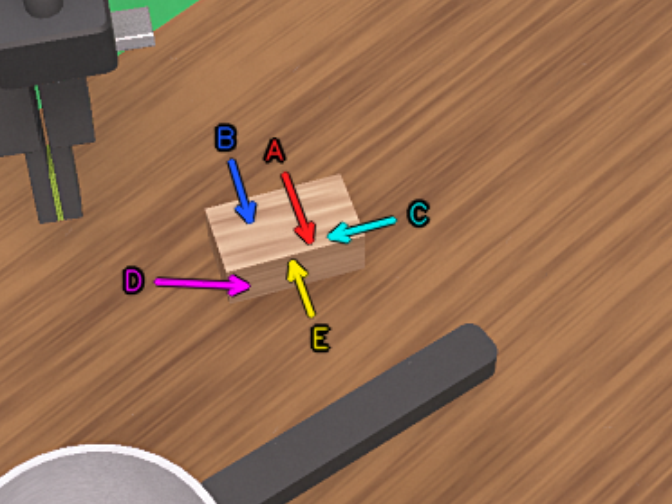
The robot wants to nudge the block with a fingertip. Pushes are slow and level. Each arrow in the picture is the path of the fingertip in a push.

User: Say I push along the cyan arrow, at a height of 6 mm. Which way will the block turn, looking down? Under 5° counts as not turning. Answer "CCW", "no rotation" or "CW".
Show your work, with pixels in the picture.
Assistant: The push goes from [393, 220] to [331, 236].
In the picture, it goes mostly left.
The center of mass is at [285, 238]. Projected to the push's height, it's at [285, 248].
The push's line passes through the center of mass.
Pushing left, through the center of mass, slides it with almost no turn.
Answer: no rotation
